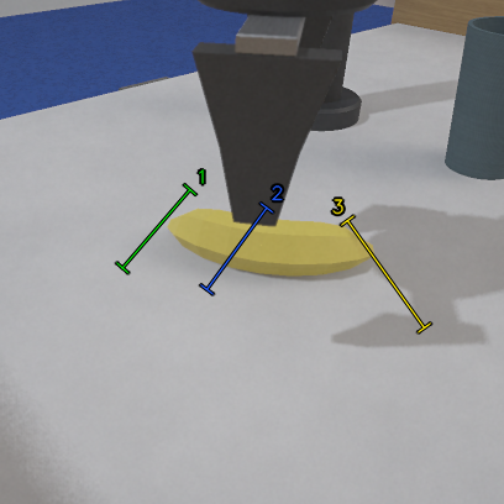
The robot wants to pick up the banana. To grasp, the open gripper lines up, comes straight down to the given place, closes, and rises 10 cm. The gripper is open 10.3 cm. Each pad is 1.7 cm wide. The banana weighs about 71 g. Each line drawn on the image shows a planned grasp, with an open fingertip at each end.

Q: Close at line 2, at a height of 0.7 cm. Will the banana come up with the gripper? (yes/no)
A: yes
